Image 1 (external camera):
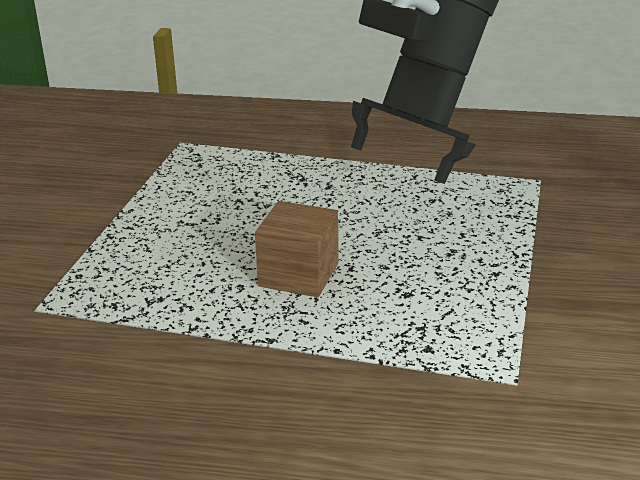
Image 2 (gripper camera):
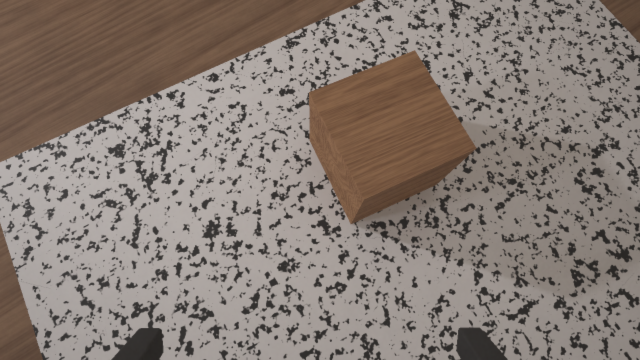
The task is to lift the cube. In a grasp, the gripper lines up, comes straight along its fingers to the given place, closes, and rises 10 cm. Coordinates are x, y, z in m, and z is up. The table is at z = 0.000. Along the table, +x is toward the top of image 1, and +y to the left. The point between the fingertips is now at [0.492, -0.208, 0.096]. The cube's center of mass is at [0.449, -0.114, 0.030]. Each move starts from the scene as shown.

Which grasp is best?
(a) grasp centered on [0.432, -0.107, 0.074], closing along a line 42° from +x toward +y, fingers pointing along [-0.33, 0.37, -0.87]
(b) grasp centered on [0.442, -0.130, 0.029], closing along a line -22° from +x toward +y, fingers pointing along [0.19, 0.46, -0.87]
(b)

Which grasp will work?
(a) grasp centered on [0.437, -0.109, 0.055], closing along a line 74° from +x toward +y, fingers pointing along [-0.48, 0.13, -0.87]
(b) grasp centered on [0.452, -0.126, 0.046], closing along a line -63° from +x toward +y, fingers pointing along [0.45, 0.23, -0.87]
(a)

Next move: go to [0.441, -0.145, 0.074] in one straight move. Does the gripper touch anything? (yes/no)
no

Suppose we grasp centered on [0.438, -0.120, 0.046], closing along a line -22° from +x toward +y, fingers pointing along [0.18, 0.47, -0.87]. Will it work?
Yes.

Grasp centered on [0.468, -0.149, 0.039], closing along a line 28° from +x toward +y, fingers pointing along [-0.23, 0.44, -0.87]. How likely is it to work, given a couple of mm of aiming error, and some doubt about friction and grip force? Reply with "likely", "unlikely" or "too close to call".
unlikely

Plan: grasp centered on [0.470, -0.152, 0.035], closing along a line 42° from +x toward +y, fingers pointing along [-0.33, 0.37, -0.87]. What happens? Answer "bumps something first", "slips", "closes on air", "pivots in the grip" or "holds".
slips

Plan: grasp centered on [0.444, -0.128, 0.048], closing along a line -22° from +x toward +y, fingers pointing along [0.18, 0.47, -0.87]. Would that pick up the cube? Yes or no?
Yes

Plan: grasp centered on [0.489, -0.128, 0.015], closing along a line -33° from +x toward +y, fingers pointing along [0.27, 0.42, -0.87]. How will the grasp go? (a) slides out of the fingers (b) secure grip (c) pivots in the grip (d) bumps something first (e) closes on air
d

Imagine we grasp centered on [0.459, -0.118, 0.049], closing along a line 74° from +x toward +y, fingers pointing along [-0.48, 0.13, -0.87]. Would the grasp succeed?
Yes

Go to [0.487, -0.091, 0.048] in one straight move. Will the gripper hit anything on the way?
Yes

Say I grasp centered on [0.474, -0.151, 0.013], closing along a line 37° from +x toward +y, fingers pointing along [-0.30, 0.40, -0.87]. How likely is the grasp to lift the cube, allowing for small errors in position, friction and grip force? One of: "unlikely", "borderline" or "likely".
unlikely

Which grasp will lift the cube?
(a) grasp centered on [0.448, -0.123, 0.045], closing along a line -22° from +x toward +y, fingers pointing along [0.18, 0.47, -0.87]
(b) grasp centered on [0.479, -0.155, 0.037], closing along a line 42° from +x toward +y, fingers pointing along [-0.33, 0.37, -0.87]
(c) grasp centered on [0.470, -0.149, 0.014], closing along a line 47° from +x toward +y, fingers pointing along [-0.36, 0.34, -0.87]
(a)
